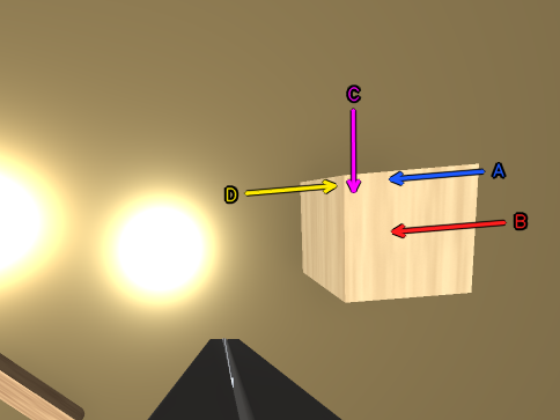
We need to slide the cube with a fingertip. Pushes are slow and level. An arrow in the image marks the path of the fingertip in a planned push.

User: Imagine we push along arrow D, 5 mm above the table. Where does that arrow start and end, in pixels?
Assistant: From (246, 193) to (334, 185)

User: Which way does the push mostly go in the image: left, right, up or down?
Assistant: right

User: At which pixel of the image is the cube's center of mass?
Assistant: (372, 229)

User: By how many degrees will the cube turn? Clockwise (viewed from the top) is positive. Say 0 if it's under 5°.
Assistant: 37
